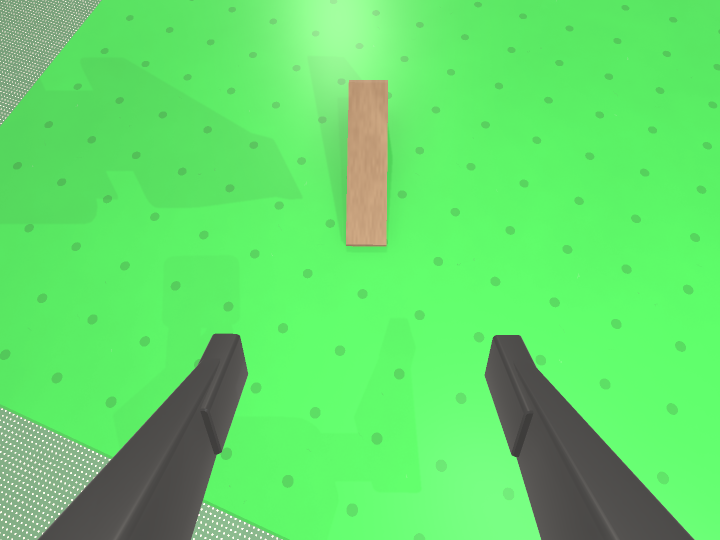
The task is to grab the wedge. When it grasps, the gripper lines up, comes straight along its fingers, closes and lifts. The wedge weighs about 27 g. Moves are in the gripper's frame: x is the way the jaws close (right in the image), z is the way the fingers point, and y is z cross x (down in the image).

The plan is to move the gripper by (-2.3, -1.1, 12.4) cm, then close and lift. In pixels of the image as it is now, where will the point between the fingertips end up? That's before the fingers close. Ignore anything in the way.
(329, 199)

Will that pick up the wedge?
No.

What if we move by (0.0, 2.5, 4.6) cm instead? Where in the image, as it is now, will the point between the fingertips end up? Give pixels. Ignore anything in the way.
(365, 327)

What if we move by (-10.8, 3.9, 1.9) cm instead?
(129, 388)

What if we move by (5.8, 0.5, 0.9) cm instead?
(517, 348)

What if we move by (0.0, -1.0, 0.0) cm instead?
(365, 334)
